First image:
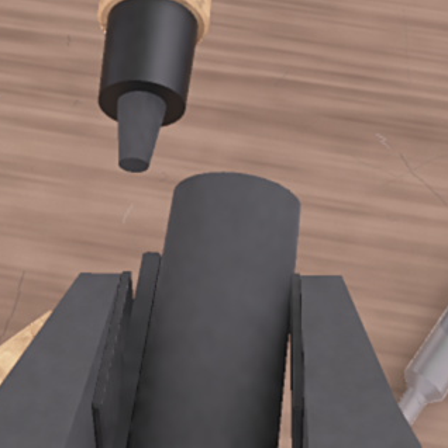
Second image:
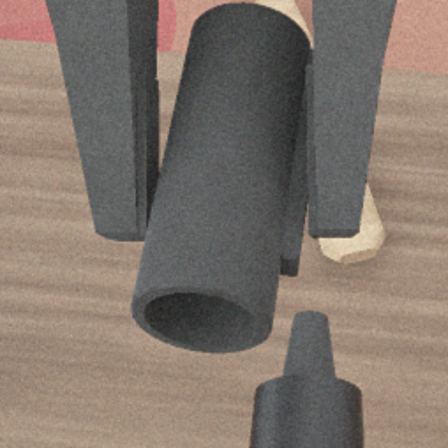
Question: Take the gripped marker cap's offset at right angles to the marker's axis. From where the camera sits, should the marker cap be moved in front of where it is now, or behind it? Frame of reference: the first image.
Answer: in front
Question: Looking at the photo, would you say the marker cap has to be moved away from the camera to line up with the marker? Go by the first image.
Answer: No
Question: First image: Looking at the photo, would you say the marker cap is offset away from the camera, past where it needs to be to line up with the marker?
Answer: Yes
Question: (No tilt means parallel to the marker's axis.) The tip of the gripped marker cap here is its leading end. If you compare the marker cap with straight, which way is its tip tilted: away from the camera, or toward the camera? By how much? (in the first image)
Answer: Toward the camera, 4 degrees
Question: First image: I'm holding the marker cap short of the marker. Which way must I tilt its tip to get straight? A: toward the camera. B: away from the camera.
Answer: B
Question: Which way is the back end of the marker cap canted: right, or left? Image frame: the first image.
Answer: It's canted left.
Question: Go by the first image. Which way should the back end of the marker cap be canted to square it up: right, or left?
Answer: It should be canted right.
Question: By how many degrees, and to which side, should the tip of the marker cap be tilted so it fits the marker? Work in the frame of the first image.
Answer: 4° to the left
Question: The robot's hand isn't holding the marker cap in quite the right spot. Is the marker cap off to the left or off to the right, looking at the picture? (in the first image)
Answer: It's off to the right.
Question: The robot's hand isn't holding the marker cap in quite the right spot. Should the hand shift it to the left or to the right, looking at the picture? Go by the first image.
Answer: It should shift it to the left.
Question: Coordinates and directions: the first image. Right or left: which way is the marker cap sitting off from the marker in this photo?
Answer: right
